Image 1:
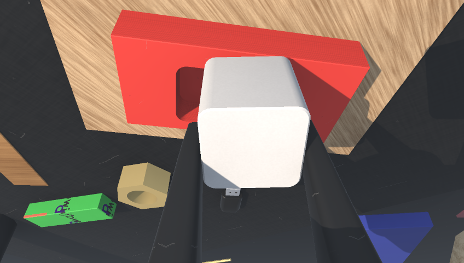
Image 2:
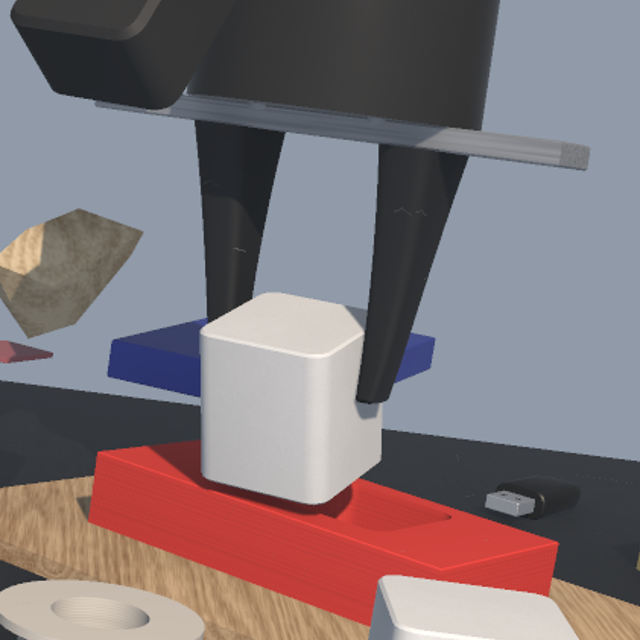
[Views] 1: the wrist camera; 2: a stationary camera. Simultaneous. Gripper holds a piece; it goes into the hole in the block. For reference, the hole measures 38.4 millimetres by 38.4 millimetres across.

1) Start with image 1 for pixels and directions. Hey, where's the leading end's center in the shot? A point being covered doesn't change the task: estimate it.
[247, 94]

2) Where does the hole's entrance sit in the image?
[214, 99]

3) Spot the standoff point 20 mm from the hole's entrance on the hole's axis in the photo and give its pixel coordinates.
[212, 130]

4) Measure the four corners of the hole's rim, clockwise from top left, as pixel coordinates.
[175, 65], [259, 75], [245, 127], [175, 120]

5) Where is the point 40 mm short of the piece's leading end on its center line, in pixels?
[252, 151]

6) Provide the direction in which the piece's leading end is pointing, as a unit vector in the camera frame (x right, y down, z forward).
[-0.01, -0.60, 0.80]

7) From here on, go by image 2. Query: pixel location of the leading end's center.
[292, 467]

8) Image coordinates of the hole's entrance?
[361, 505]

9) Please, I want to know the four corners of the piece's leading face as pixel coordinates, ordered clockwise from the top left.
[198, 477], [267, 430], [384, 457], [319, 507]

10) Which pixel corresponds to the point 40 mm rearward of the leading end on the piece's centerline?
[293, 324]

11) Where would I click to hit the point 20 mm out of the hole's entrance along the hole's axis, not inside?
[373, 432]

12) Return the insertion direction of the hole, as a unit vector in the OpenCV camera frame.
[-0.15, 0.96, 0.22]

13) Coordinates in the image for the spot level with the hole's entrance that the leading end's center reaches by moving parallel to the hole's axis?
[287, 496]

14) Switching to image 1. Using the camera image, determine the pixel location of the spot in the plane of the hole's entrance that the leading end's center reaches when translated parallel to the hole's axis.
[247, 82]

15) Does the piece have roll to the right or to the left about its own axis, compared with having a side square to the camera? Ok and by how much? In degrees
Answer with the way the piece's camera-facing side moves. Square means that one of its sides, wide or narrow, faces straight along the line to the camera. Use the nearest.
Right, 5.6°

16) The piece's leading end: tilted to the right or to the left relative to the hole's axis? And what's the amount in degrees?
Left, 1.2°

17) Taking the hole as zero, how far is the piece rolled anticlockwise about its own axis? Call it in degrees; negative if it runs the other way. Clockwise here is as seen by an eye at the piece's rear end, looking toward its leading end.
8.9

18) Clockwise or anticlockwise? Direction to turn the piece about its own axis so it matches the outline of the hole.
Clockwise

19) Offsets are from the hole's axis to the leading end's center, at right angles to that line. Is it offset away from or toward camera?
Toward

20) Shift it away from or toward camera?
Away

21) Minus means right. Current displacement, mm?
-16 mm

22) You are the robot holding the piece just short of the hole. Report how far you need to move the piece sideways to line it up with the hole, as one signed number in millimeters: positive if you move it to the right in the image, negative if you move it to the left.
-16 mm

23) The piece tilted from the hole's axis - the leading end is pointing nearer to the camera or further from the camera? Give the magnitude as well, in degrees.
Further, 14.1°

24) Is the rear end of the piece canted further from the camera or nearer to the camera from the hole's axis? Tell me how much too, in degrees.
Nearer, 14.1°
